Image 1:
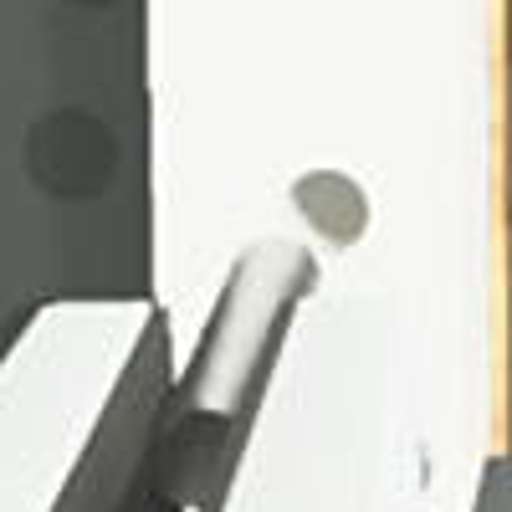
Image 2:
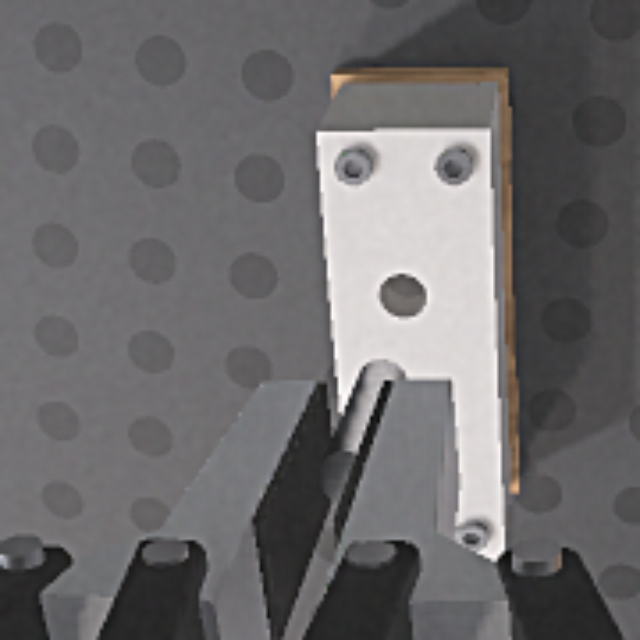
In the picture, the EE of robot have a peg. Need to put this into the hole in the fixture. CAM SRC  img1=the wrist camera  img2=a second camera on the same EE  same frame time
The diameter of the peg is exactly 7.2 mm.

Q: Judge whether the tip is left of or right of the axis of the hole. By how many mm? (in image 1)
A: 0.0 mm

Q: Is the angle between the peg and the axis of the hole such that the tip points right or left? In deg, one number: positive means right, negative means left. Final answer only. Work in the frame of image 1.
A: -1

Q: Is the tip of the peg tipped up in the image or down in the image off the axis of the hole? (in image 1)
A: Up

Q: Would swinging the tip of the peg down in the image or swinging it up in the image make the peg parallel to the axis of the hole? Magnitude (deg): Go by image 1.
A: Down, 8°

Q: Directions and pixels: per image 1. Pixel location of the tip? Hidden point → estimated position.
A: x=275, y=280

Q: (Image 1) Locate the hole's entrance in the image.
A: x=325, y=211

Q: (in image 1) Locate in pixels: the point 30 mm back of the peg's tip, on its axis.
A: x=205, y=456

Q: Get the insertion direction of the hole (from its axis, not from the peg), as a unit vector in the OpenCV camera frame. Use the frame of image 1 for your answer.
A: [-0.01, -0.12, 0.99]

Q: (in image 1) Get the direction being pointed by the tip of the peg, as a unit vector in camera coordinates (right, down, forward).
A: [-0.02, -0.25, 0.97]

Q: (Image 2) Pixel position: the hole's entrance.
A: x=403, y=296

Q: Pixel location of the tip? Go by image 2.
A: x=382, y=383

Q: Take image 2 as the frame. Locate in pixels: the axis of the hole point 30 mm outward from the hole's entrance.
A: x=378, y=392

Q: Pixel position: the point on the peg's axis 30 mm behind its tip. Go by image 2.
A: x=348, y=476

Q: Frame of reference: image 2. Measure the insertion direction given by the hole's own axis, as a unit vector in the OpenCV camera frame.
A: [-0.03, -0.37, 0.93]

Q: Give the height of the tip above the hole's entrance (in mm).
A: 26.2 mm

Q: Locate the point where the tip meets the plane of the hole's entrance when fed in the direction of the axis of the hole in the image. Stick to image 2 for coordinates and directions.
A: x=403, y=300

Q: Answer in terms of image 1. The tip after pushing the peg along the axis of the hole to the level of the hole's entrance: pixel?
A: x=325, y=204

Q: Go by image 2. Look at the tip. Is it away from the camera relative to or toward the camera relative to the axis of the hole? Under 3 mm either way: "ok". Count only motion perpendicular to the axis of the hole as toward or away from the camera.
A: ok
